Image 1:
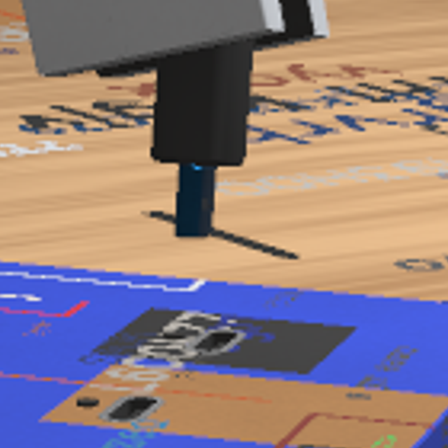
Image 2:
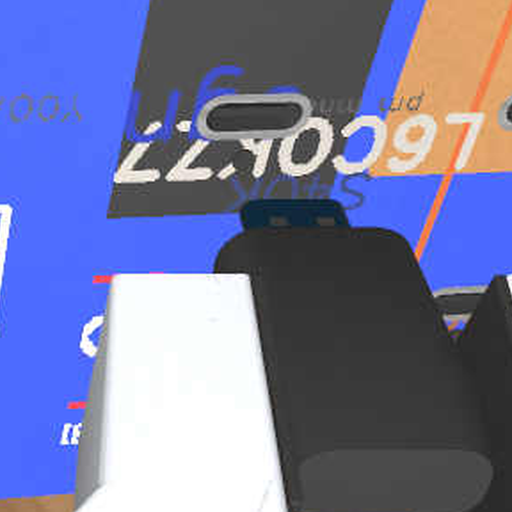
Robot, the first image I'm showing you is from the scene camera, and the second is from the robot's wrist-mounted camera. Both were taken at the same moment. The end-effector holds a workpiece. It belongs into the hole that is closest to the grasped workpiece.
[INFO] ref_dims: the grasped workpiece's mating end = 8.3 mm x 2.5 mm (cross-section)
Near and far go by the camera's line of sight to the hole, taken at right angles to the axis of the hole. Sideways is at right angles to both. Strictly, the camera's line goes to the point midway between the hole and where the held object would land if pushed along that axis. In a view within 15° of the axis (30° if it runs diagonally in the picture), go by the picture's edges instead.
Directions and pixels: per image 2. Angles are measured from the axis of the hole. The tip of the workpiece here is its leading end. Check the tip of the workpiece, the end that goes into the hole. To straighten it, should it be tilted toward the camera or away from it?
Toward the camera

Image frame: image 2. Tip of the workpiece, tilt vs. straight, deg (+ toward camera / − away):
-6.2°

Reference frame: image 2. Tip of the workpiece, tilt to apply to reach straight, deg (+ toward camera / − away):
6.2°

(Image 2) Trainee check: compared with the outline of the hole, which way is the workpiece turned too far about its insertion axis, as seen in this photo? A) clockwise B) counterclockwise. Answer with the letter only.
B

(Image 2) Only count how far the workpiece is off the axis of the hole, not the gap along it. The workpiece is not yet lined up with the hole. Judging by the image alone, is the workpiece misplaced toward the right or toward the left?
Toward the left

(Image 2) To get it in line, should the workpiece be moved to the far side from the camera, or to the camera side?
To the camera side, 2.0 mm.

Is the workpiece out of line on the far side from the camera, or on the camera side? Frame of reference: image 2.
On the far side from the camera, 2.0 mm.

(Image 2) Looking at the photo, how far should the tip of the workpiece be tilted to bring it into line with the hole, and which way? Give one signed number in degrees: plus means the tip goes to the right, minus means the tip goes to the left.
-7.4°

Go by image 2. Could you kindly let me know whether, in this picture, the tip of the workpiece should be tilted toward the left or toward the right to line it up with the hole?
The tip should be tilted toward the left.
